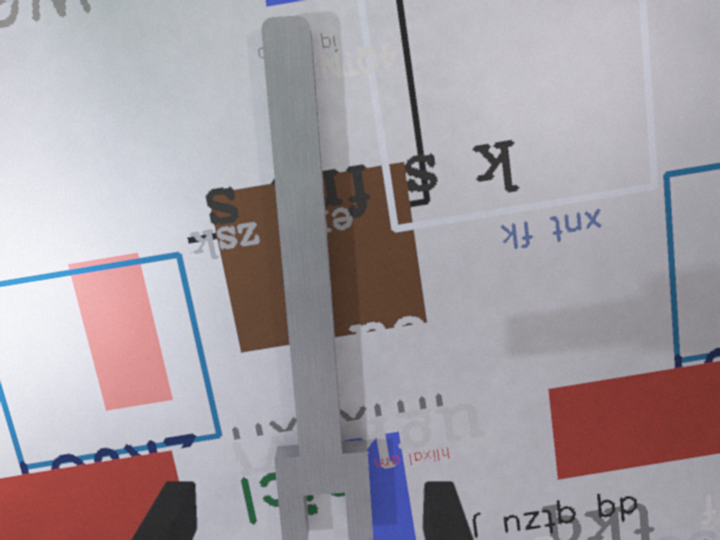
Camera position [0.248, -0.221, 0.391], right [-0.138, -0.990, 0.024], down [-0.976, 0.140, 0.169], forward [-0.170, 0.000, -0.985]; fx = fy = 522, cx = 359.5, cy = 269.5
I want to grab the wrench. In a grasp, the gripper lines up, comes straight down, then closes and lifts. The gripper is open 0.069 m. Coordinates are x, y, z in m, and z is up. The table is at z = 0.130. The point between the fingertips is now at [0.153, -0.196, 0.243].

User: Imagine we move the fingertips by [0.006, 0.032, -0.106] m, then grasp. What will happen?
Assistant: A finger hits the wrench on the way in.
